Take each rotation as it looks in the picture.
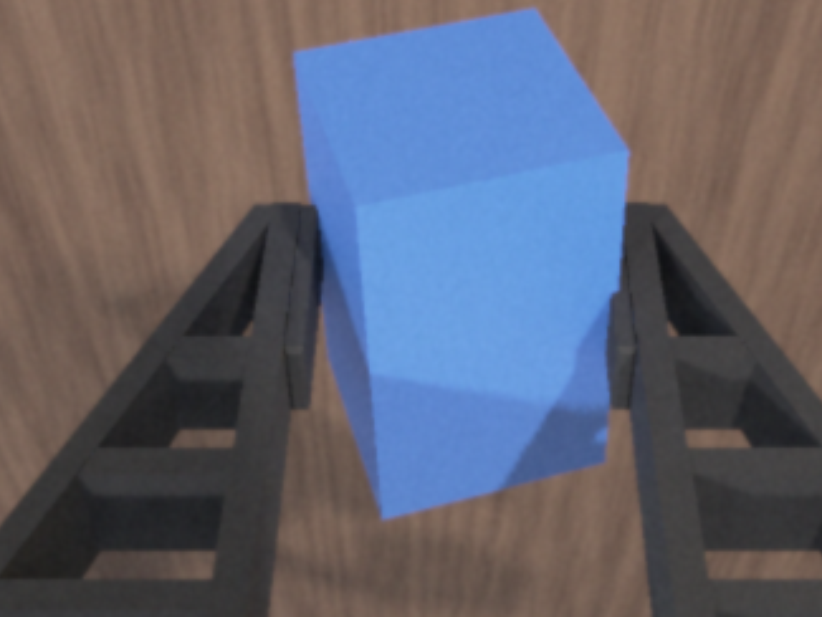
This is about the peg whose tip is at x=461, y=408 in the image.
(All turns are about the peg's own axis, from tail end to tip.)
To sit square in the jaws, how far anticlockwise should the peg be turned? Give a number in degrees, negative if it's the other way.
-17
